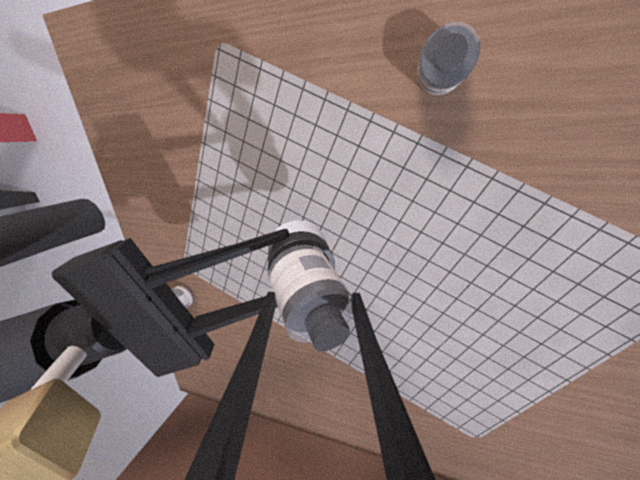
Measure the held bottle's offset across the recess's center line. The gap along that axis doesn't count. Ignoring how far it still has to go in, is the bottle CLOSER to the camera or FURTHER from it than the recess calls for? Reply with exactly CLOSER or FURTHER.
CLOSER
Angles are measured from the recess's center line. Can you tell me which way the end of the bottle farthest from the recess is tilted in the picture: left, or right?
Right
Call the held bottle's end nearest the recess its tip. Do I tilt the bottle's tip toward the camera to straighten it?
No.
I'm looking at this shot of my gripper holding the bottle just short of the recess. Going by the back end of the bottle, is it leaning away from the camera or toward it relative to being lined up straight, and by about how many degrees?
Away from the camera, 9°
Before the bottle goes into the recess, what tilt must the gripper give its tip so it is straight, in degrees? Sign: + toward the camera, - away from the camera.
-9°
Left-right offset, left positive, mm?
3.1 mm
